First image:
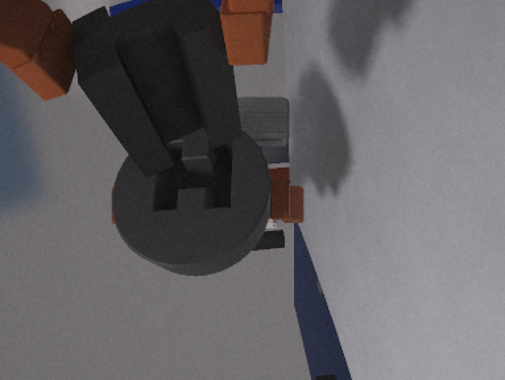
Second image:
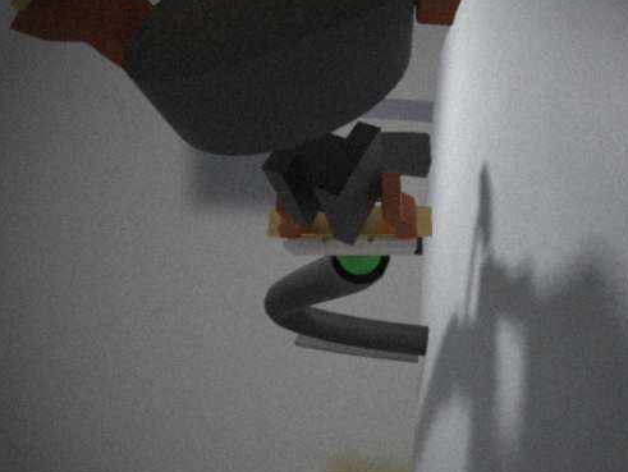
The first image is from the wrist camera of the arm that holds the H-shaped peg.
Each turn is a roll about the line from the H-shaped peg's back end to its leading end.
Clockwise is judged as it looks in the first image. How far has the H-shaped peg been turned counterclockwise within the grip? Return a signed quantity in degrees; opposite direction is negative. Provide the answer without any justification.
+24
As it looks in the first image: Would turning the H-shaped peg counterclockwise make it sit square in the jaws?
No
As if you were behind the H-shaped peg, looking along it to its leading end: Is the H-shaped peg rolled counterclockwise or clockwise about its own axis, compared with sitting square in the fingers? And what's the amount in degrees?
24 deg counterclockwise
